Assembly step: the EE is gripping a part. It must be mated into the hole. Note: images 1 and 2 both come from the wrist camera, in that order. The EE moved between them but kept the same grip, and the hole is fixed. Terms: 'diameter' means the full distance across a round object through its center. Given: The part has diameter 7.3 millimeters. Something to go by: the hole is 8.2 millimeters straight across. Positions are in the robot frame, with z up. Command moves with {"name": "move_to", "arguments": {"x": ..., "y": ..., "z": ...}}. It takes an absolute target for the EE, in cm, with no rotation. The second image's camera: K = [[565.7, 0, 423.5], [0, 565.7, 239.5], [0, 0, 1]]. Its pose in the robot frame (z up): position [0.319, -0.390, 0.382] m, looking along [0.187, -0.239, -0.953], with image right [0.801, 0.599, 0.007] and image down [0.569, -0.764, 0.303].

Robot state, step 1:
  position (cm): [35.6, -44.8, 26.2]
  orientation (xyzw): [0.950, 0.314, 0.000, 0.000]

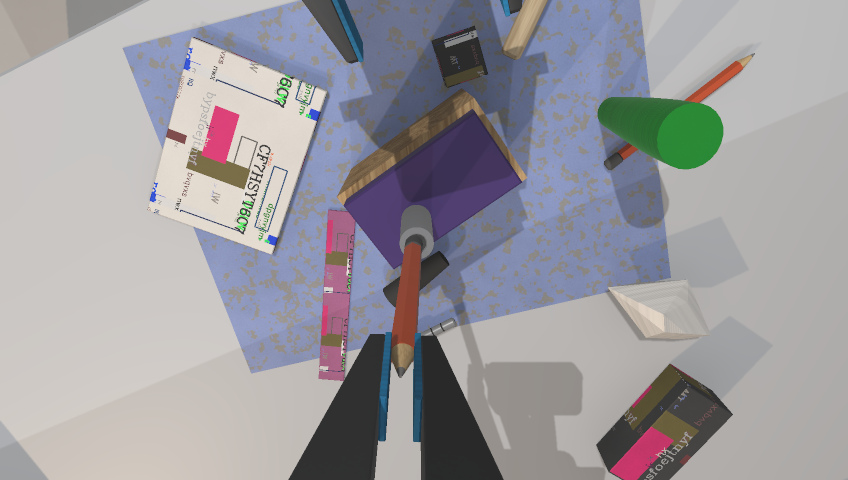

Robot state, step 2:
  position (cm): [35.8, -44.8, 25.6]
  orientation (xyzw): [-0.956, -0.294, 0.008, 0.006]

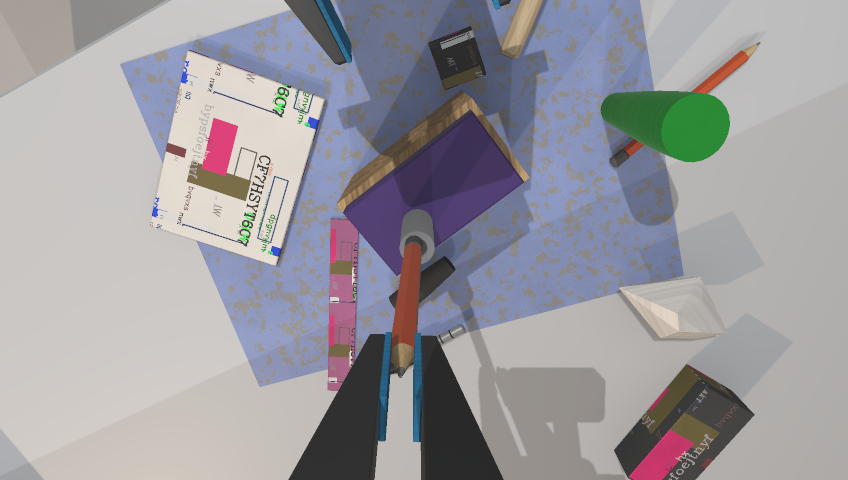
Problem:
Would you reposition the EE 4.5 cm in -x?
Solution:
{"name": "move_to", "arguments": {"x": 31.3, "y": -44.8, "z": 25.6}}

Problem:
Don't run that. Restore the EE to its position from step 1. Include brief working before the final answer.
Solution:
Now at [35.8, -44.8, 25.6]
Move by [-0.2, 0.0, 0.6]
x: 35.8 - 0.2 = 35.6
y: -44.8 + 0.0 = -44.8
z: 25.6 + 0.6 = 26.2
So: {"name": "move_to", "arguments": {"x": 35.6, "y": -44.8, "z": 26.2}}
